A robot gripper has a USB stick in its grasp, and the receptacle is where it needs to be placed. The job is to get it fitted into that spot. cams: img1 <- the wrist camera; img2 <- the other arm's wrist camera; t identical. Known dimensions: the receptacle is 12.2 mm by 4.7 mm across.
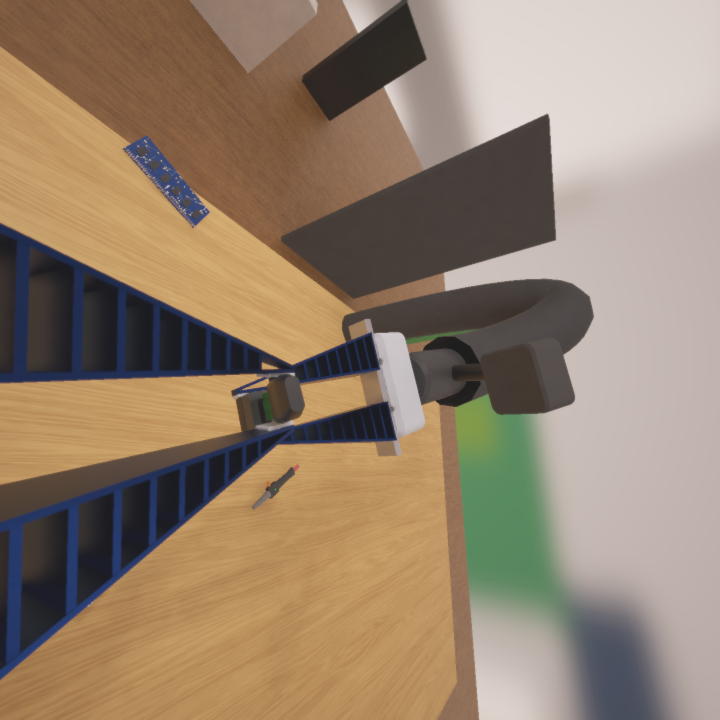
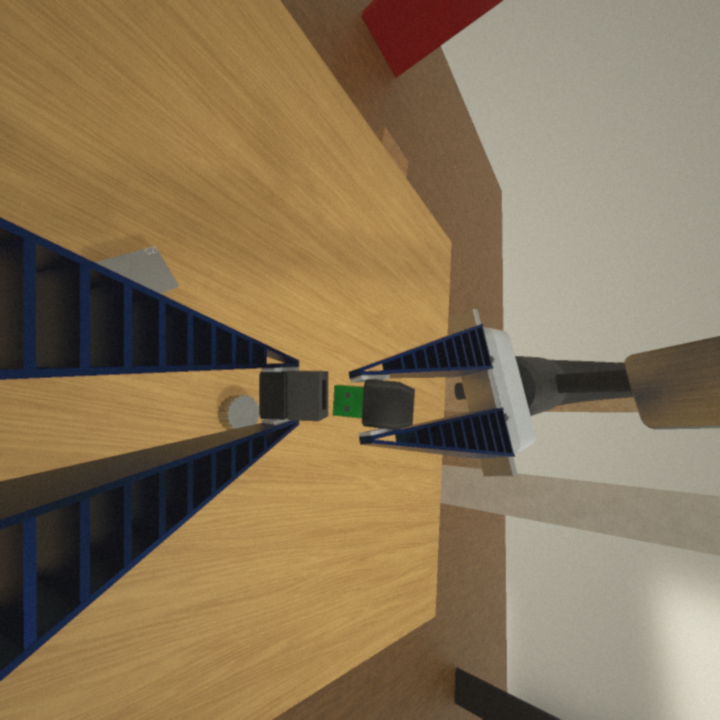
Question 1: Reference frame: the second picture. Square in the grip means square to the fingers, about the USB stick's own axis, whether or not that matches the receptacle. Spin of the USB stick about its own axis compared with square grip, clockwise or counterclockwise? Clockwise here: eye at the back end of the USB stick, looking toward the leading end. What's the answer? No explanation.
counterclockwise
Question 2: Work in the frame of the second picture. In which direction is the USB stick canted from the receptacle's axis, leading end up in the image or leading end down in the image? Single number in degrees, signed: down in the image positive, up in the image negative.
-3
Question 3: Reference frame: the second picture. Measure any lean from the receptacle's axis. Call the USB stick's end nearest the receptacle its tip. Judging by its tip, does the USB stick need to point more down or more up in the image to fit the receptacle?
down
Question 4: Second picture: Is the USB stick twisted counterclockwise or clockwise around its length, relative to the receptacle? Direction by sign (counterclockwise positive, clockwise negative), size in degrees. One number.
+1
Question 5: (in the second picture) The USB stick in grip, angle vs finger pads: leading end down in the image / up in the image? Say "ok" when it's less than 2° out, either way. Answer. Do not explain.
up
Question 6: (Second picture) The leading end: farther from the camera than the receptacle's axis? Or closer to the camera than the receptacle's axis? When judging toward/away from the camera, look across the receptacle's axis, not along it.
closer
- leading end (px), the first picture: [269, 406]
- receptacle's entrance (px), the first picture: [264, 411]
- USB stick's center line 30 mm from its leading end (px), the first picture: [294, 394]
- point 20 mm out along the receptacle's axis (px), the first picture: [279, 407]
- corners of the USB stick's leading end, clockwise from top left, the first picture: [261, 394], [271, 392], [277, 418], [267, 420]
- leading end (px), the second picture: [334, 399]
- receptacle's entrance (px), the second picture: [323, 395]
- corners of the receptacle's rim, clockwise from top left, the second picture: [322, 380], [325, 379], [325, 409], [321, 411]
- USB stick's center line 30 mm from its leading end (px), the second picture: [411, 406]
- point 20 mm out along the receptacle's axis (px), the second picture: [372, 396]
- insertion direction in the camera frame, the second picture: [-0.98, 0.00, 0.22]
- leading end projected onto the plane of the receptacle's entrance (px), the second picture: [322, 399]
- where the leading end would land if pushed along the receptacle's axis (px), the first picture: [266, 407]
